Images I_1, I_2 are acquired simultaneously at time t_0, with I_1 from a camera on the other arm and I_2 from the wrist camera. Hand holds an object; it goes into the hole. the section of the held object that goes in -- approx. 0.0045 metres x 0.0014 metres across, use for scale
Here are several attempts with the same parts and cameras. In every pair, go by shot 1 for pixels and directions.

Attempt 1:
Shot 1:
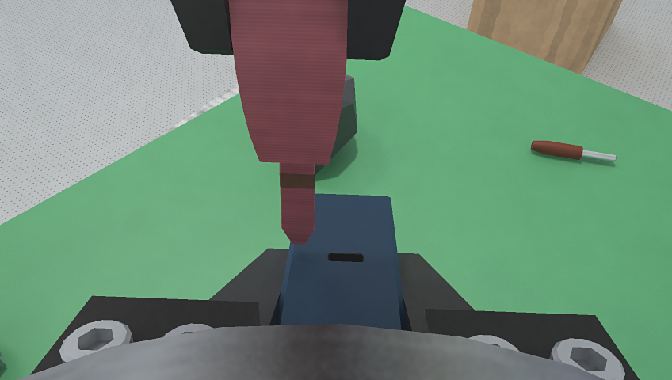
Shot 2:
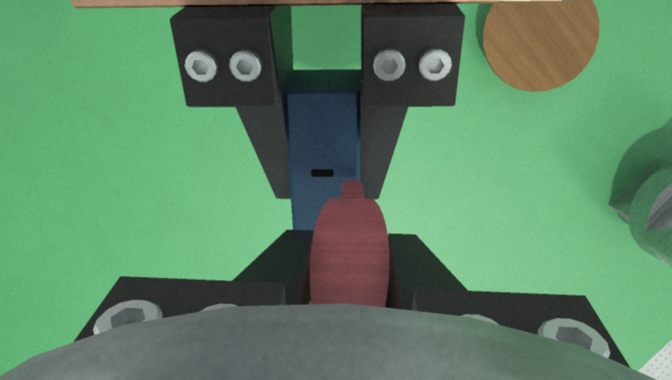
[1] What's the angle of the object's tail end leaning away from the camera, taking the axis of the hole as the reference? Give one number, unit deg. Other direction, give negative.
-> 2

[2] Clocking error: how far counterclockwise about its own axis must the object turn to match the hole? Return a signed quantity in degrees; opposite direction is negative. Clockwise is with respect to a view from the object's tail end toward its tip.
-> 1

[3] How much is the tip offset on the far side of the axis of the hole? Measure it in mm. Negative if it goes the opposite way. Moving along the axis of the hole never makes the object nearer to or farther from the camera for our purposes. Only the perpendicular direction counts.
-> 1.4

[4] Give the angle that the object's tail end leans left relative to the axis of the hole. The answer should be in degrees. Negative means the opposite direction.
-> 0

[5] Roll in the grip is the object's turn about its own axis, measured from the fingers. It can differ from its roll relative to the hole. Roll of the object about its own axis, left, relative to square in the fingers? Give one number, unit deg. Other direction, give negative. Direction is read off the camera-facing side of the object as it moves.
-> -1

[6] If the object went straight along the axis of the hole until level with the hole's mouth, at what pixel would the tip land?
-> [298, 250]

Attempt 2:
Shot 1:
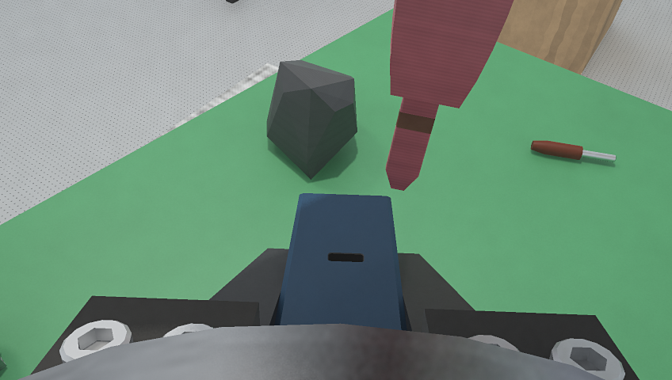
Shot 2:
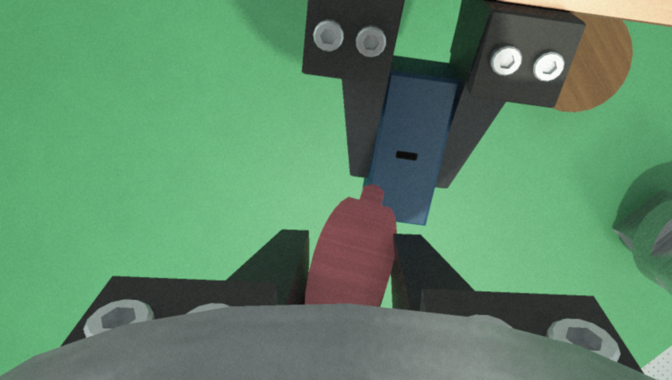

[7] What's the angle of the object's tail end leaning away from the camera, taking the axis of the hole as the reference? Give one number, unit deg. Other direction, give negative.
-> 2

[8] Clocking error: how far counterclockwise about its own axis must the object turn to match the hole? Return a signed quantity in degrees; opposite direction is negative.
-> 4

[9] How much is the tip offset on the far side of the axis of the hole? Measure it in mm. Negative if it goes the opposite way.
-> 4.9

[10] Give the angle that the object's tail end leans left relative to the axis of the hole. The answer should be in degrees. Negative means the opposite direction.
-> -8

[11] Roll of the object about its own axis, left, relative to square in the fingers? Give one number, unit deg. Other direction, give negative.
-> 10

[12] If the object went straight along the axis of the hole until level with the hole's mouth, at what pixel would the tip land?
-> [392, 240]
